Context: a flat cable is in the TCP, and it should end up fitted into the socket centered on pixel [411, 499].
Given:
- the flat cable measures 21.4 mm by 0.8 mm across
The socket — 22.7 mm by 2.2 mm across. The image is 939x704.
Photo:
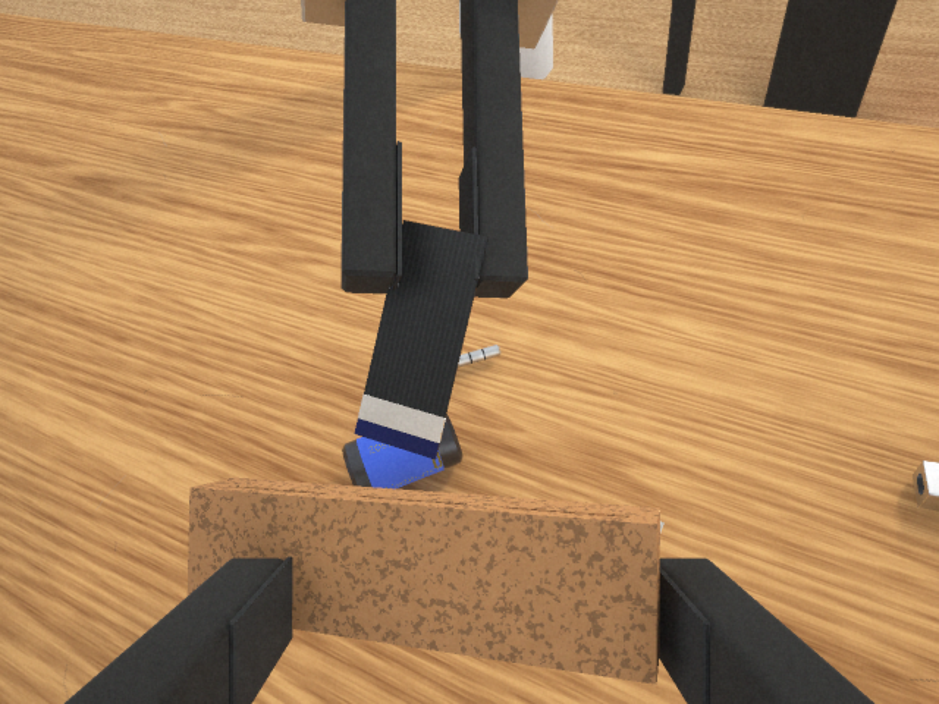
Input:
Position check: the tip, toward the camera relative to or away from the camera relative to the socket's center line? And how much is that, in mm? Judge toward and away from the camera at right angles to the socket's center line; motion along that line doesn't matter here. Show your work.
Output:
Tip at (394, 446), socket at (411, 499)
Gap along the axis ≈ 7.5 mm
Pushed straight in, it lands at (394, 478)
Its miss has a component of 20.9 px away from the camera
Scale that way ≈ 0.81 px/mm
Offset = 20.9 / 0.81 = 25.8 mm
=> Away, 25.8 mm

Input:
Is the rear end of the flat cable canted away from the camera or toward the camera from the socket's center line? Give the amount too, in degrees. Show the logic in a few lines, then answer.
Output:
If it were straight, the flat cable would be seen about 84° from end-on
It's seen about 77° from end-on
Its rear end leans 84 - 77 = 7° toward the camera, so its tip points away from the camera
=> Toward, 7°

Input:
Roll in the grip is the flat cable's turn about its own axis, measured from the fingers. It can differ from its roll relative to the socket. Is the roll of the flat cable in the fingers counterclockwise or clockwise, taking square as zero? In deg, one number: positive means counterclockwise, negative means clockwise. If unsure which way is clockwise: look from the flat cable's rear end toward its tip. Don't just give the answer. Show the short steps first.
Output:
Across its tip, its midline runs from (355, 433) to (435, 459)
Square in the fingers, that would run from (349, 438) to (437, 454)
So it's rolled about 30° clockwise
=> -30

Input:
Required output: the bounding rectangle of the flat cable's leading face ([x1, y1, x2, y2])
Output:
[354, 433, 435, 459]

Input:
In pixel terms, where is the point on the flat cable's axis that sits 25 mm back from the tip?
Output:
(418, 344)

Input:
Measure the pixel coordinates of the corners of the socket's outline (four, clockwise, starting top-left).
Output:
(357, 496), (362, 494), (467, 502), (464, 504)

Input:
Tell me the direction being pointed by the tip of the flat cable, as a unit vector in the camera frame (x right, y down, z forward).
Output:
[-0.23, 0.97, 0.07]

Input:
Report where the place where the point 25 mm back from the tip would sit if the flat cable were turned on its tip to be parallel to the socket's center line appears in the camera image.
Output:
(395, 341)

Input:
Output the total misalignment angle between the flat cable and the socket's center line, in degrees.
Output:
14°
